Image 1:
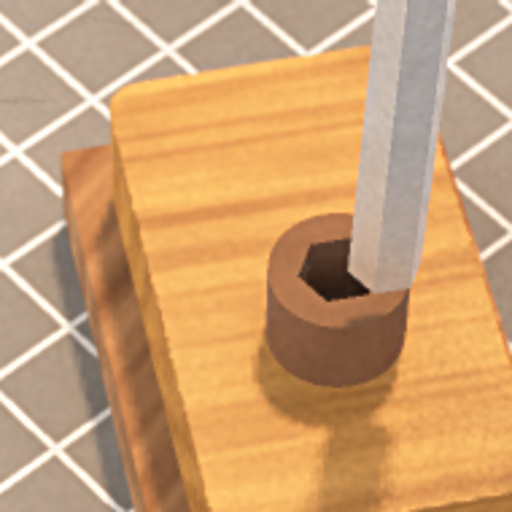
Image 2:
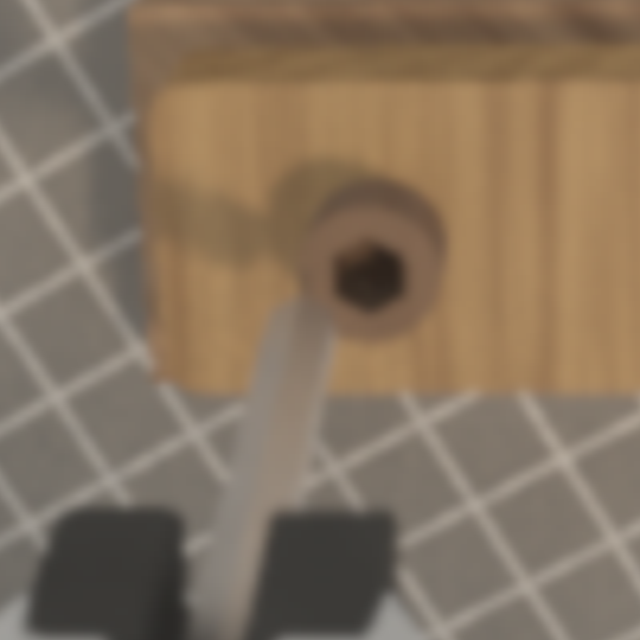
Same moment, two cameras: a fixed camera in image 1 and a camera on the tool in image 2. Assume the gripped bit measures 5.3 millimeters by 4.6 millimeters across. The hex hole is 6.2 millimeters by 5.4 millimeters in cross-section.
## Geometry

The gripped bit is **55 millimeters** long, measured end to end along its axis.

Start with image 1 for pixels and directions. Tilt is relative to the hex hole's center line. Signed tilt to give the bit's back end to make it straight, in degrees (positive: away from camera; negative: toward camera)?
-2.2°
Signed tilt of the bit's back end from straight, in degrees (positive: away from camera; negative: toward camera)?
+2.2°
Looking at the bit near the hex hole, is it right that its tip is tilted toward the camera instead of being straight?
Yes
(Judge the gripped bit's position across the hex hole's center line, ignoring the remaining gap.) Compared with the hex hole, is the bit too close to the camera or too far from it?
Too close
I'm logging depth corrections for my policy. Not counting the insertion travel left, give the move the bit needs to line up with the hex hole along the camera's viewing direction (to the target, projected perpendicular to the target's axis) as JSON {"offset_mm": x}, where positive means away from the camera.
{"offset_mm": 3.6}
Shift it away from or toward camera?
Away
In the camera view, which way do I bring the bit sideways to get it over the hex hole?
To the left
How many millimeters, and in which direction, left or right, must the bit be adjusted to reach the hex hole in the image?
3.2 mm, left
